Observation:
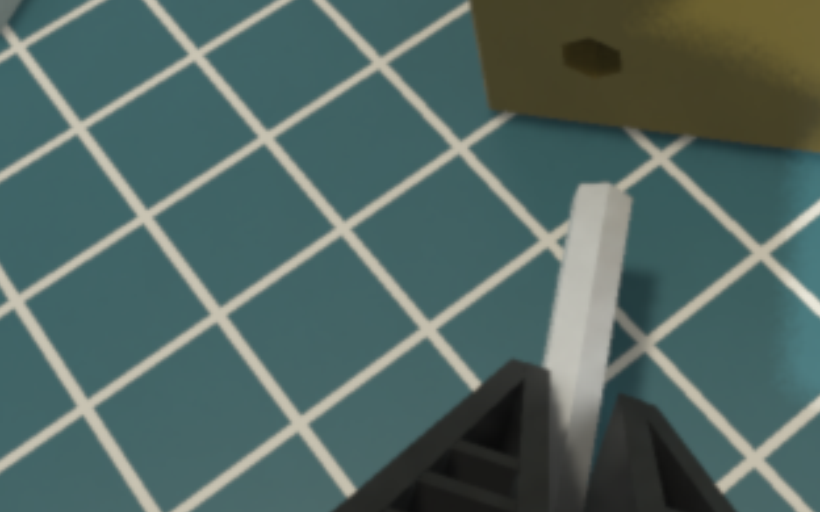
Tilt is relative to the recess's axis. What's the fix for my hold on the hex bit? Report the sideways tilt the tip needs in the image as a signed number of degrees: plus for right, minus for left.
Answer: 2°
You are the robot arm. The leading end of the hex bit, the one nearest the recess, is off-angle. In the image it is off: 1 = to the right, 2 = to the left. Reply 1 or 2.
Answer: 2
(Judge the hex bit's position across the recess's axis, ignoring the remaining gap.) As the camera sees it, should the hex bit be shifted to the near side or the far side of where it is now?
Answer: the far side
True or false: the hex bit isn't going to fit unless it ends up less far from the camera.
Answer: False
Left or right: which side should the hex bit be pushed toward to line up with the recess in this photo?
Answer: left
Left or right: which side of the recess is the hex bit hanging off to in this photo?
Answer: right
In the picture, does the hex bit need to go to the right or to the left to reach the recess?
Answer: It needs to go to the left.
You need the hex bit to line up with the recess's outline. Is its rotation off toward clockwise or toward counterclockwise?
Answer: It's off toward clockwise.
